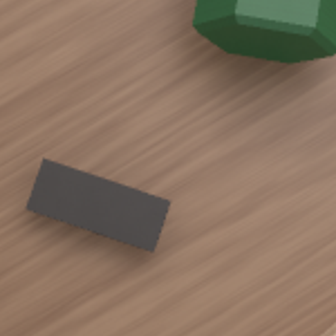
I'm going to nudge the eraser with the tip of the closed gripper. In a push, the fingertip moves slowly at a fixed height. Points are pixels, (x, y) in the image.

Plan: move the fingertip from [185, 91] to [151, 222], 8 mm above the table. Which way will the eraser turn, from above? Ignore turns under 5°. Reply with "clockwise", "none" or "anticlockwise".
clockwise
